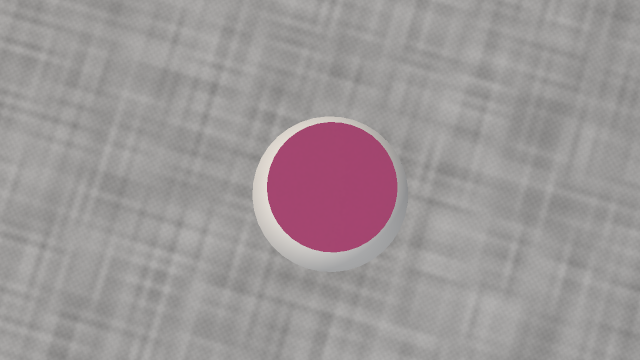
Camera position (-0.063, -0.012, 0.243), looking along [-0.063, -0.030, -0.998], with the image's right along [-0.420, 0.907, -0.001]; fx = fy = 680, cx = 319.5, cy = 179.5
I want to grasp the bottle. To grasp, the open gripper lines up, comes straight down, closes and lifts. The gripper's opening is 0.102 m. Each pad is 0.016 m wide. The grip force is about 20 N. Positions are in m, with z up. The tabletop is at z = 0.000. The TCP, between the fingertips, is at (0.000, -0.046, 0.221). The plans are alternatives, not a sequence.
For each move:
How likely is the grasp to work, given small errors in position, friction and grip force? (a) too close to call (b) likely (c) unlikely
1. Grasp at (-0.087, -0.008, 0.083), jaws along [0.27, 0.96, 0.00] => b
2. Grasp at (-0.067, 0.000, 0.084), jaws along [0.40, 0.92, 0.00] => b
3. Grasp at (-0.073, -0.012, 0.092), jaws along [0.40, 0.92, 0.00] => b
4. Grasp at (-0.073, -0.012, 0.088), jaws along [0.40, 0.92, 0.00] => b
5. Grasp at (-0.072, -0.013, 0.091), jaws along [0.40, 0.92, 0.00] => b
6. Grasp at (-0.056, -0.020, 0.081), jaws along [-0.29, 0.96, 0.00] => a
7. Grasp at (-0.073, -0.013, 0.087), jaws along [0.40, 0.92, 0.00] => b
